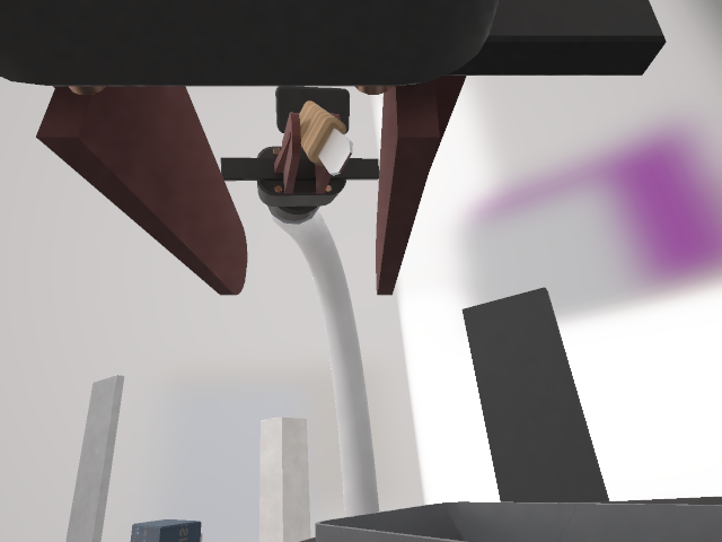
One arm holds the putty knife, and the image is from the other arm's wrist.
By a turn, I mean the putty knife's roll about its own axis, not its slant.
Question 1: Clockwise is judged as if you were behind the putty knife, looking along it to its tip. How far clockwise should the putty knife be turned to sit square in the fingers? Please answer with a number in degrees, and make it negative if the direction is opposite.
30
